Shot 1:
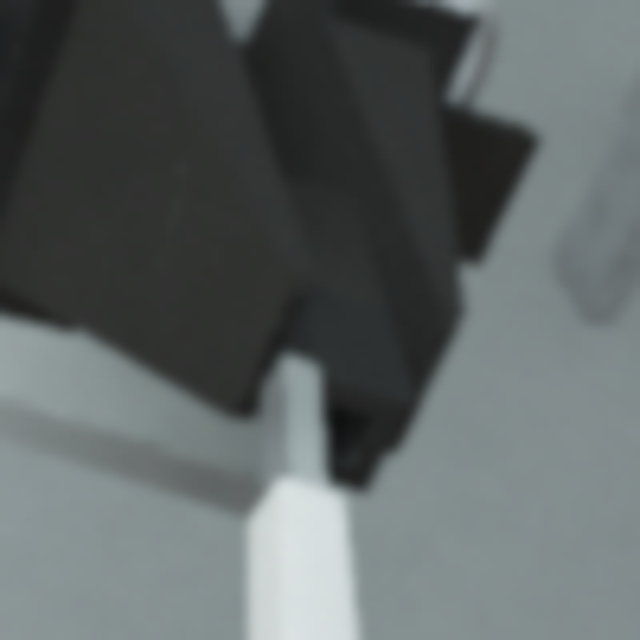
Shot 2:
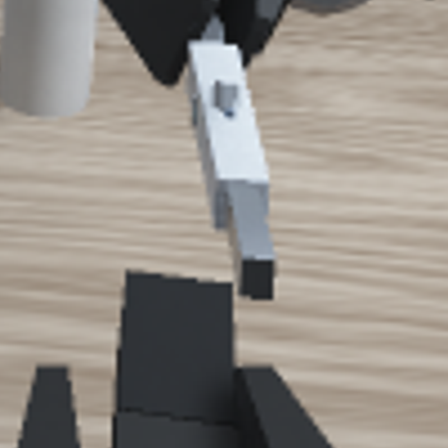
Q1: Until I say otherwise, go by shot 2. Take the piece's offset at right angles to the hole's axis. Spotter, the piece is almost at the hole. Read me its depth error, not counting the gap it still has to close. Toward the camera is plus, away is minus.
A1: +3.3 mm
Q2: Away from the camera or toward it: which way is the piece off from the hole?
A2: toward
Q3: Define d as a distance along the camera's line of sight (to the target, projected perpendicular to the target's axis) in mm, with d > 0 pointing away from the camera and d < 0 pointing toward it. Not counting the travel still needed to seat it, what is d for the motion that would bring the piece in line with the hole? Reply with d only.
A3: 3.3
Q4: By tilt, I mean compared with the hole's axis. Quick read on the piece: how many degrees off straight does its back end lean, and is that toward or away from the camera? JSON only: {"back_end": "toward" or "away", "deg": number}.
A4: {"back_end": "away", "deg": 13}
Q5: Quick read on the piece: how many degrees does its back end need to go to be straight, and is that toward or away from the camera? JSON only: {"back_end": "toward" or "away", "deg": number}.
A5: {"back_end": "toward", "deg": 13}
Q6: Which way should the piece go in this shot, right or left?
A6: It should go left.
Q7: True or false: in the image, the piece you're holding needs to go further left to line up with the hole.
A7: True
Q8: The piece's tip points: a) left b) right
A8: b
